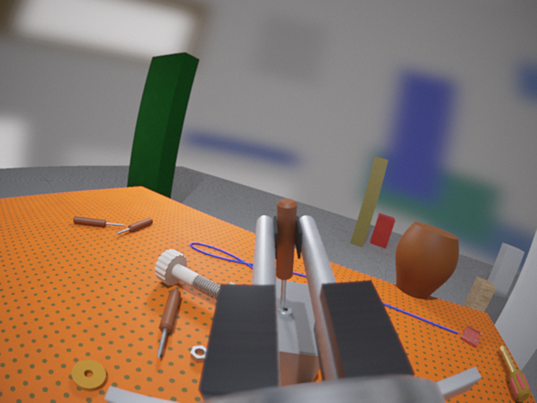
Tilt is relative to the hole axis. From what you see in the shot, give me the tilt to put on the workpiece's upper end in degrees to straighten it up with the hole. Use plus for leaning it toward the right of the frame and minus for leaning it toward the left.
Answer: 9.7°
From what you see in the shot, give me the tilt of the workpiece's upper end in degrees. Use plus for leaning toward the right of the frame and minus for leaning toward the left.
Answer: -9.7°
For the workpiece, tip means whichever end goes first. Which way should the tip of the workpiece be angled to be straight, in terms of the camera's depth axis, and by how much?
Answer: Toward the camera, 13.6°
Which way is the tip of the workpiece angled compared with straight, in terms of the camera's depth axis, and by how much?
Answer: Away from the camera, 13.6°
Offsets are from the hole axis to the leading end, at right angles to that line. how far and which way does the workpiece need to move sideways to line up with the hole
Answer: 2.6 mm right
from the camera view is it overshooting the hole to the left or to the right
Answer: to the left
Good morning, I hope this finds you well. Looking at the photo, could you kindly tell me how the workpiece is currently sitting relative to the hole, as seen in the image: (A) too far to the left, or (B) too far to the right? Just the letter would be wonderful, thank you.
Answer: A
